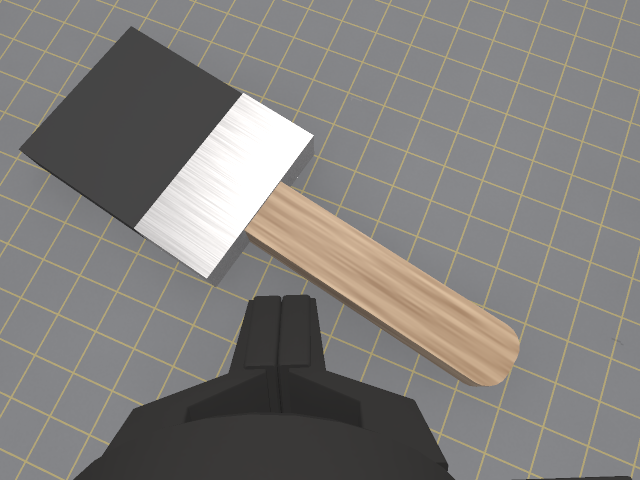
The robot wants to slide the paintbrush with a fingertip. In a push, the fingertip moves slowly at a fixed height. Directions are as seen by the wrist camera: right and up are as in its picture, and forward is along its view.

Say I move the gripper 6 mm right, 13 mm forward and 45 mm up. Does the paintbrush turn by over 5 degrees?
Yes

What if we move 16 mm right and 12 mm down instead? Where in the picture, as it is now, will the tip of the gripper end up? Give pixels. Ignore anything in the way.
(342, 367)
